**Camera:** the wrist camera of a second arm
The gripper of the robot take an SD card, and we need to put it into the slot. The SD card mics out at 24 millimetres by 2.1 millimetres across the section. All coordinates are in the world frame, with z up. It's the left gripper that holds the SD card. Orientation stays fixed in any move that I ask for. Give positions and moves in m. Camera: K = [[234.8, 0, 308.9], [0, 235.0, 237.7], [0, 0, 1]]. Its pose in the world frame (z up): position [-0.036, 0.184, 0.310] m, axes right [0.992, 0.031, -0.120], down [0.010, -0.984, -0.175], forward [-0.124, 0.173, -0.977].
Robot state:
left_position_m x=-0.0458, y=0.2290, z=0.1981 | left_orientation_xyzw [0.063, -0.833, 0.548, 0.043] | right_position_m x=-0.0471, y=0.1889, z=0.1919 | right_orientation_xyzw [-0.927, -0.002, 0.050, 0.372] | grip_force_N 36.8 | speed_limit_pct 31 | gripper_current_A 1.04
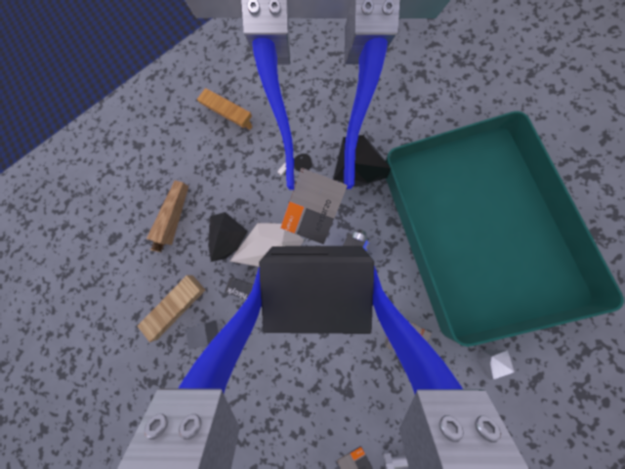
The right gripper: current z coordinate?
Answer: 0.1919 m
